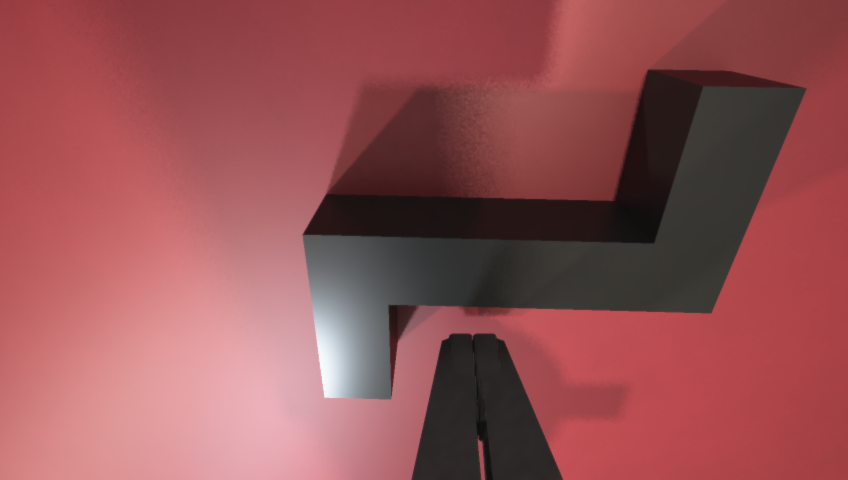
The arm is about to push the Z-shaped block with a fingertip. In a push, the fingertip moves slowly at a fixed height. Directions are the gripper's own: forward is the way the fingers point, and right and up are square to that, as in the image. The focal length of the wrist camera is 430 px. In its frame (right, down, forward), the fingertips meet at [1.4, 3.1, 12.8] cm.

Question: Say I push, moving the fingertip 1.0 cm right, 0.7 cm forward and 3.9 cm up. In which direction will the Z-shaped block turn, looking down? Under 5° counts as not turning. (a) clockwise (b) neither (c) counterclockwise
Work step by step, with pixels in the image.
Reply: The push goes from [471, 344] to [515, 225].
In the image, it goes mostly up.
The center of mass is at [507, 250]. Projected to the push's height, it's at [505, 244].
The push's line passes through the center of mass.
Pushing up, through the center of mass, slides it with almost no turn.
Answer: b
